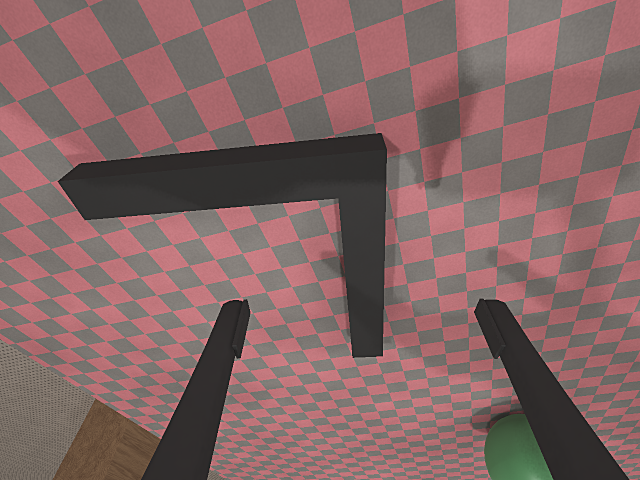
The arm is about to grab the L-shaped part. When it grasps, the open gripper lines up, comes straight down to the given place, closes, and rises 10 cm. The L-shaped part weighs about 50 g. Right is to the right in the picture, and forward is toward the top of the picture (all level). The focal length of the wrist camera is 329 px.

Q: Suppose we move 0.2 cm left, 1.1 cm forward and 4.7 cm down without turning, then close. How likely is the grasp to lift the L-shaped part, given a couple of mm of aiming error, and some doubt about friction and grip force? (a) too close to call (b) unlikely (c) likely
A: b

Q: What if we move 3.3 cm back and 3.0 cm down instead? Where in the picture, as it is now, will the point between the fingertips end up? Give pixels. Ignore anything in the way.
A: (349, 299)

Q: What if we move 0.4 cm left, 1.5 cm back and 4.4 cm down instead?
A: (341, 246)

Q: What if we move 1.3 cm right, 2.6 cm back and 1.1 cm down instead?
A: (389, 326)

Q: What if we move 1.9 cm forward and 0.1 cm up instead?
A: (367, 264)

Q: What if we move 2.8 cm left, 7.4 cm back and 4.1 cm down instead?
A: (292, 331)
